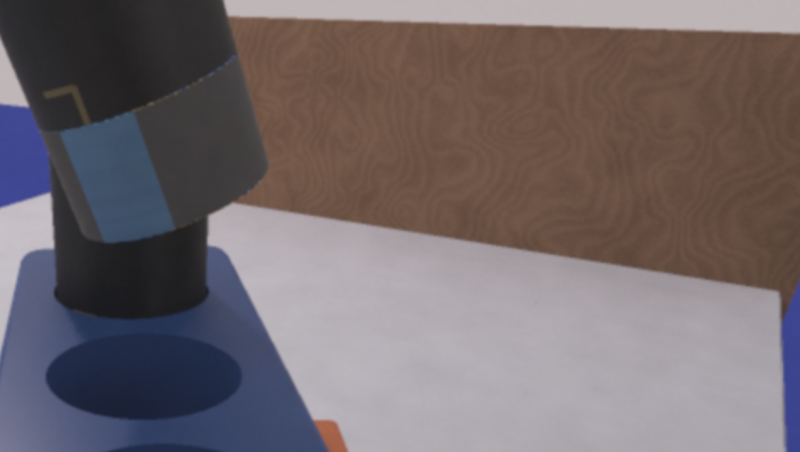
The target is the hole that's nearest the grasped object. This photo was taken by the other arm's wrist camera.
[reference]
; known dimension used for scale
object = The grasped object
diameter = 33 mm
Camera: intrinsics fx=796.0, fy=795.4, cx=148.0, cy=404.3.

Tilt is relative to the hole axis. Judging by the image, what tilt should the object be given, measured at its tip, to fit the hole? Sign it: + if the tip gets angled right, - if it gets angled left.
-19.8°
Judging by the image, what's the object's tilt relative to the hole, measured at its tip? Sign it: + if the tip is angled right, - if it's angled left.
19.8°
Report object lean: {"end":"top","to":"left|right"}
{"end":"top","to":"left"}
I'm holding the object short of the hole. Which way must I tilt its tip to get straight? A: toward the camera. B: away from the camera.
A
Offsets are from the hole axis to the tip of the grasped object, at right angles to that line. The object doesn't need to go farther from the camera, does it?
No, it doesn't.
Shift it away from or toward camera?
Toward
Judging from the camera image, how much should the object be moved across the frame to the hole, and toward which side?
5.0 mm toward the left
